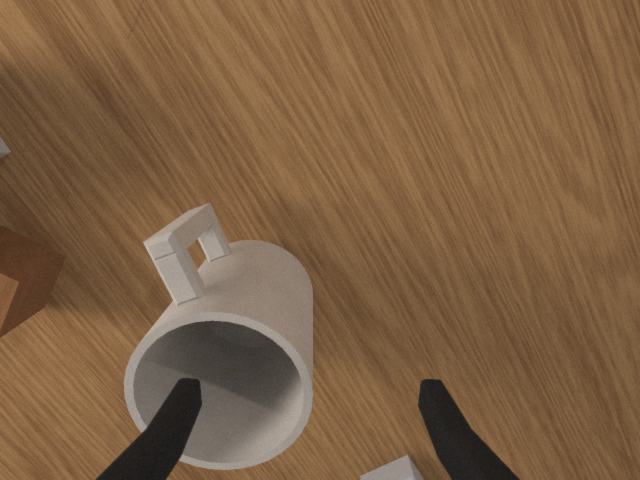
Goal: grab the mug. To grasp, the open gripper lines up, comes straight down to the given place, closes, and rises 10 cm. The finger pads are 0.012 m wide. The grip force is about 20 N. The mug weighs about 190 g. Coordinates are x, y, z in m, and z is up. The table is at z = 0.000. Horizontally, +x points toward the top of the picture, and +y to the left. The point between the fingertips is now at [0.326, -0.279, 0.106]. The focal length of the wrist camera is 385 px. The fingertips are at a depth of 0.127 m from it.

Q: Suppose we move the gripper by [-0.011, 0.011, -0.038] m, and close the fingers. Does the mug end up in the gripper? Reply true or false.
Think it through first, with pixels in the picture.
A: Open fingertips: [201, 355] and [368, 356]
Their height above the table: 0.068 m
Way in: clear.
The fingers overlap it by 0.021 m from their tips.
Width at the pads: 0.004 m
Once gripped, the pads press on it about 10° from head-on.
Weight: about 190 g
Center of mass: [237, 318], 0.036 m horizontally from the middle of where it's gripped
The pads can hold that.
Answer: true

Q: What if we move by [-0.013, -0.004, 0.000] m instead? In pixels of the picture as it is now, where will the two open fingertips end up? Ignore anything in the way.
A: [216, 425] and [428, 425]

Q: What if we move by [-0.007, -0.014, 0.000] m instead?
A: [244, 409] and [458, 410]

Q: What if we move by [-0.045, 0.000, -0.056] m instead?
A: [240, 394] and [383, 394]
